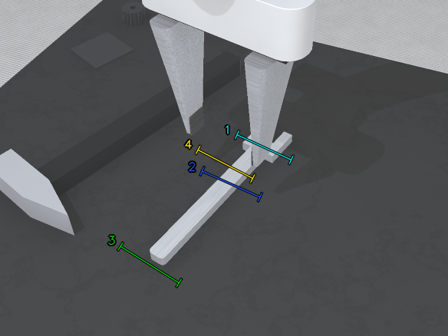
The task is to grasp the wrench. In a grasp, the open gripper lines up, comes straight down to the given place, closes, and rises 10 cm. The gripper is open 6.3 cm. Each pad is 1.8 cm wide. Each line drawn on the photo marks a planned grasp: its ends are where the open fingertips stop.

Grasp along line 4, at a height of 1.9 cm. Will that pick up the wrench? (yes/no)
no
